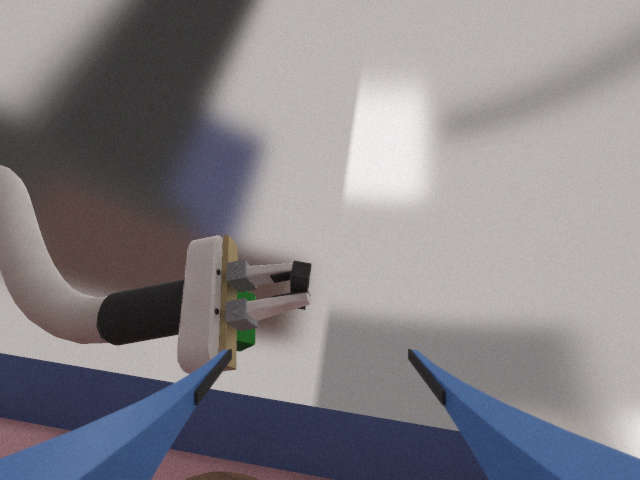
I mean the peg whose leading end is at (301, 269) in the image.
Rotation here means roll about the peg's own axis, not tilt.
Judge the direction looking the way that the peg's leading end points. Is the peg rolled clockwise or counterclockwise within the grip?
Counterclockwise

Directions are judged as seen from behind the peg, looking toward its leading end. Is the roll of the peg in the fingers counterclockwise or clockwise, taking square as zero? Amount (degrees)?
Counterclockwise, 16 degrees

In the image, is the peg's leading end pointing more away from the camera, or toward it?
Toward

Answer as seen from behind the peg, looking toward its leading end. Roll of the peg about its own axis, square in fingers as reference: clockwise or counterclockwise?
Counterclockwise
